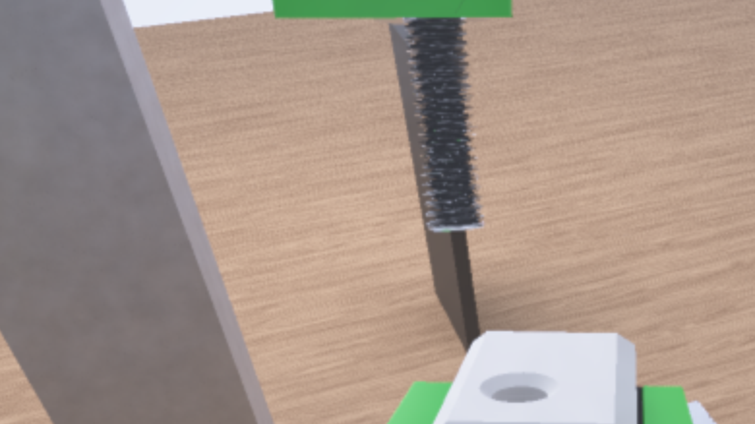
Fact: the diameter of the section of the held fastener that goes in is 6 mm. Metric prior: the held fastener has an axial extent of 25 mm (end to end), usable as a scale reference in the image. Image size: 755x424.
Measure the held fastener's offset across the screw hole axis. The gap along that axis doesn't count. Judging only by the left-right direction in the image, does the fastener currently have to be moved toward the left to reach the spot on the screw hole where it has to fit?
No
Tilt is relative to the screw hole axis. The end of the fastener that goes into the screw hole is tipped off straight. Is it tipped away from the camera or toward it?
toward
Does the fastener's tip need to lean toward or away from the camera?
It needs to lean away from the camera.
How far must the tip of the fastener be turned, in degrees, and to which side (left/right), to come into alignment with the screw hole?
3 degrees, left
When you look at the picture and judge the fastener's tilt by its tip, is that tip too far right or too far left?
The tip is too far right.
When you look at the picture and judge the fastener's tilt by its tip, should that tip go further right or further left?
The tip should go further left.
